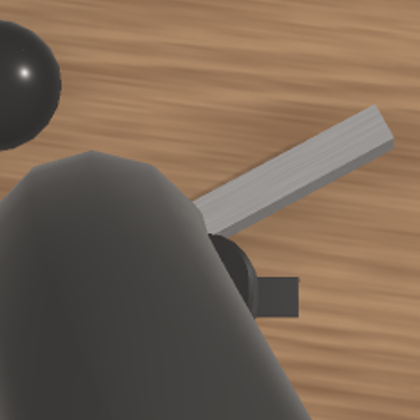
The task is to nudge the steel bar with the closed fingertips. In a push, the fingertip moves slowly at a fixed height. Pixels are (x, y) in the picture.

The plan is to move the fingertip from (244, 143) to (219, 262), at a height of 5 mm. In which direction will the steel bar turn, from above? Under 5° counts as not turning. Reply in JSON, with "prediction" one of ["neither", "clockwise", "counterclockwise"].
{"prediction": "counterclockwise"}
